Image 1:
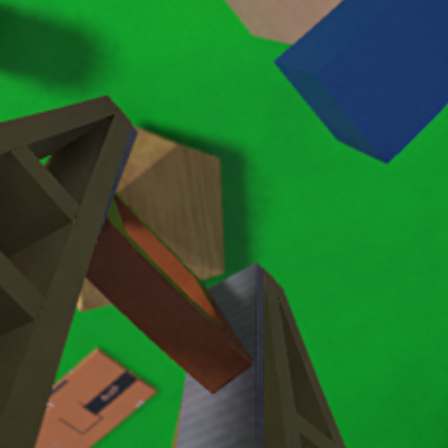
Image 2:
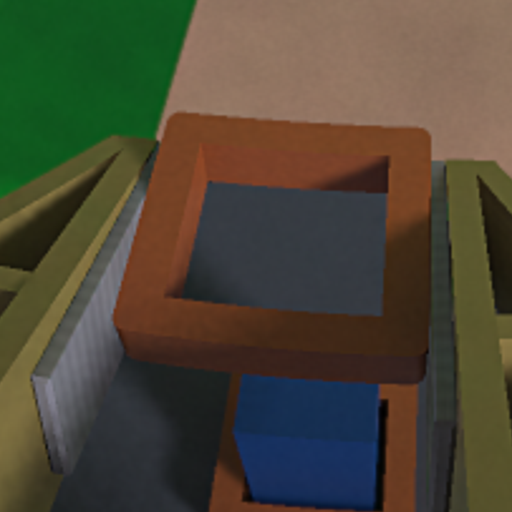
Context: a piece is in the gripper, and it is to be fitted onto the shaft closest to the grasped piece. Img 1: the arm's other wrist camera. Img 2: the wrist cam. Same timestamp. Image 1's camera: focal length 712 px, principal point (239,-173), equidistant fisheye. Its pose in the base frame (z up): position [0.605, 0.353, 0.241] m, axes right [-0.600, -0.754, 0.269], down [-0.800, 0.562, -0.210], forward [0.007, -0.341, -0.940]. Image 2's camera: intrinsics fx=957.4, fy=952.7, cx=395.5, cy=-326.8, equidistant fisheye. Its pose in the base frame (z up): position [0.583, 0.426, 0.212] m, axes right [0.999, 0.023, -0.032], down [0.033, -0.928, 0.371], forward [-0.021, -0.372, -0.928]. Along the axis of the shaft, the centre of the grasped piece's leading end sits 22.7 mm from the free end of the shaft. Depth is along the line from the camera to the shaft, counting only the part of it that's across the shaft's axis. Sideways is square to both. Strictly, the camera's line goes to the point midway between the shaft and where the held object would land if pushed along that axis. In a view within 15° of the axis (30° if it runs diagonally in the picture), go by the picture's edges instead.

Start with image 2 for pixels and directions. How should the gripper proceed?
Move the piece 0.8 mm right. Then push it straight on.
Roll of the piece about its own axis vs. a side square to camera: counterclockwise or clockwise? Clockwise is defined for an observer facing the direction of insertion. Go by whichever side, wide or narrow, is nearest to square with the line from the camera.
Clockwise
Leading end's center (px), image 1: (164,257)
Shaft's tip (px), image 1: (327,111)
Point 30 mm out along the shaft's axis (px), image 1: (103,293)
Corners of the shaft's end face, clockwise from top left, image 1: (273,61), (314,74), (387,164), (337,140)
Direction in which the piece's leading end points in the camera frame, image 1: [0.75, -0.56, 0.34]
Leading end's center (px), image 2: (287,261)
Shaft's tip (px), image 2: (309,381)
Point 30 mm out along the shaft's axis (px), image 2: (292,203)
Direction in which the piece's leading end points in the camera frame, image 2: [-0.02, 0.93, 0.37]
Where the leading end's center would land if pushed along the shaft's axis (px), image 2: (301,384)
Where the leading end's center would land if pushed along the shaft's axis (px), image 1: (332,116)
